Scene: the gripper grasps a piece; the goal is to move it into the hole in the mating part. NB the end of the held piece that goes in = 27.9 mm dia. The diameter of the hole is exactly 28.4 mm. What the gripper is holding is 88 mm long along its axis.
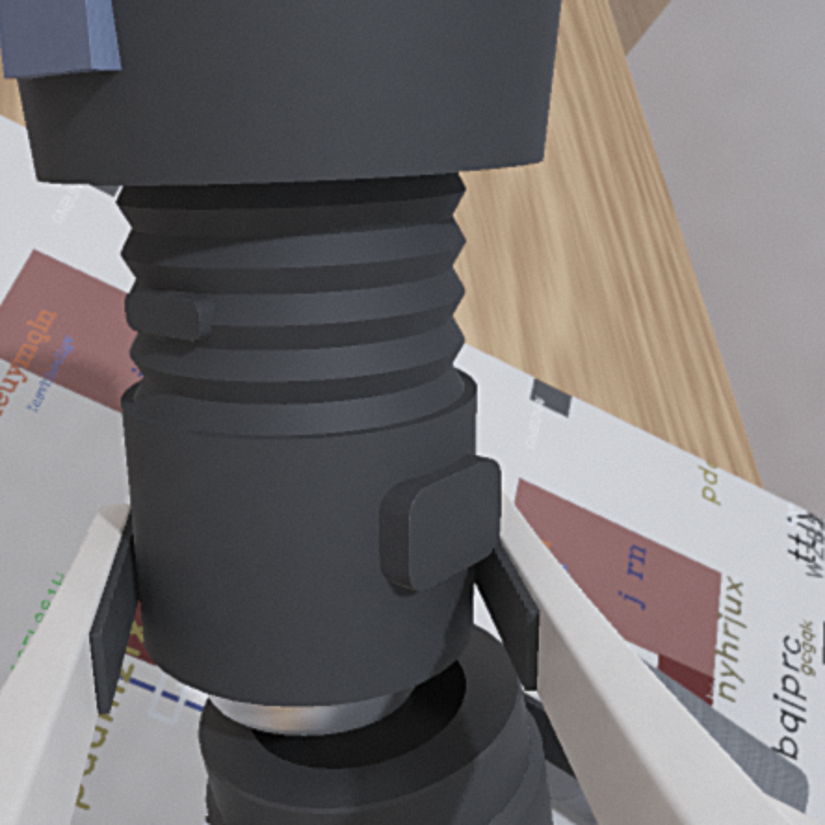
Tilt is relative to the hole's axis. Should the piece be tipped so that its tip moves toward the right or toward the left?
Its tip should move toward the right.
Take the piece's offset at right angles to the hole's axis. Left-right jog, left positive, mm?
-5 mm
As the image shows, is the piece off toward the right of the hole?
No
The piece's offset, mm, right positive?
-5 mm
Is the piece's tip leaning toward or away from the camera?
It's leaning toward the camera.
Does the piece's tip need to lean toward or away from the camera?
It needs to lean away from the camera.
